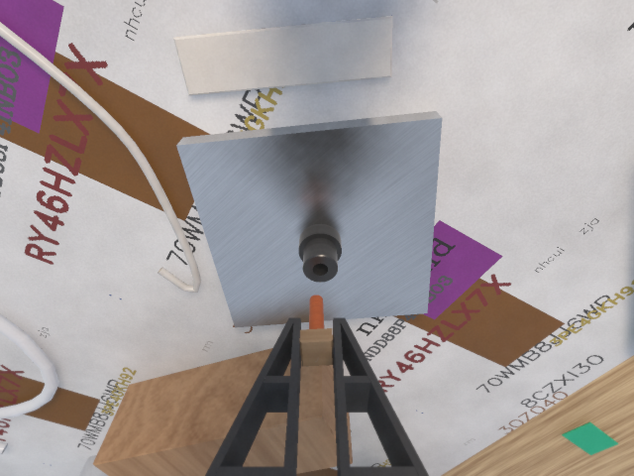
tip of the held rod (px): [316, 300]
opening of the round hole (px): [320, 269]
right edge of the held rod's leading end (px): [323, 300]
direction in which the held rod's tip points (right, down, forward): [-0.01, -0.40, 0.92]
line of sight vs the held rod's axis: 33°
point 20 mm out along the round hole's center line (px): [320, 308]
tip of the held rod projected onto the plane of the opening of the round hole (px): [316, 286]
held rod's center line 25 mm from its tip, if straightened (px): [316, 356]
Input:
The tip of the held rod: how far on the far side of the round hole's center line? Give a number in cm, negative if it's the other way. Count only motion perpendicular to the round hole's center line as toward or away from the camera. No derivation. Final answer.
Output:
0.84
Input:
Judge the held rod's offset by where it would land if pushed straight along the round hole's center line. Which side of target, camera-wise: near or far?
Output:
Far.
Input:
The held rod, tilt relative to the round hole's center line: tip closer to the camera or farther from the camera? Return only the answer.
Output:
farther
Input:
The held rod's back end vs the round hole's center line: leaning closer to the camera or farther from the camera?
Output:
closer
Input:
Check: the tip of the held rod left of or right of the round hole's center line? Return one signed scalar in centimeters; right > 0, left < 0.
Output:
-0.16
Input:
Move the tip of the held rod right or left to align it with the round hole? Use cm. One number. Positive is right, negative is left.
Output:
0.16
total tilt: 11°
